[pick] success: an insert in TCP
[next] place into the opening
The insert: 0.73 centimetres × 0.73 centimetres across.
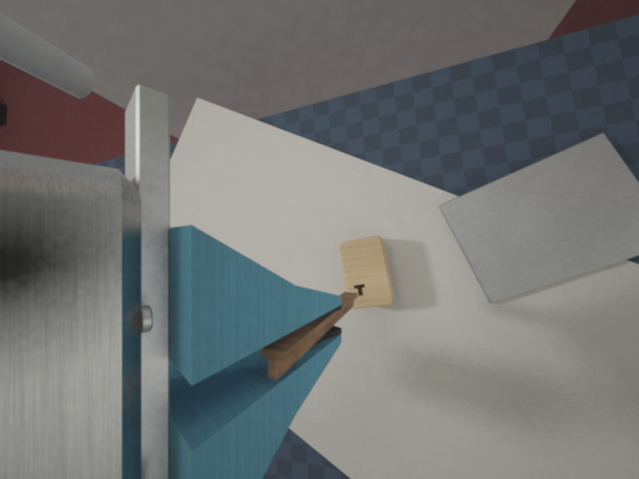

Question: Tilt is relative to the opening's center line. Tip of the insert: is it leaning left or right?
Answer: Right.
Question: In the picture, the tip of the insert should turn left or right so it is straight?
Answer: left
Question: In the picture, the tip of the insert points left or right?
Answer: right
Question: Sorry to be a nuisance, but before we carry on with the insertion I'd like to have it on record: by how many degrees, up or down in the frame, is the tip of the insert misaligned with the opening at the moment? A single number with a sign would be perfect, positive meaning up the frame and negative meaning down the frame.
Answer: +4°
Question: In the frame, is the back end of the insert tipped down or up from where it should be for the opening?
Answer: down
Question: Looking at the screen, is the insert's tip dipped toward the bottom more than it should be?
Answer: No
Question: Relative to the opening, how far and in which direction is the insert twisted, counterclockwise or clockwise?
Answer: It's twisted 11° clockwise.
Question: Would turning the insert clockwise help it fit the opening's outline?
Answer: No.
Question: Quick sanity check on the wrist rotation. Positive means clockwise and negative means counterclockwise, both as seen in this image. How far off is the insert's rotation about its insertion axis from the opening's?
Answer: 11°
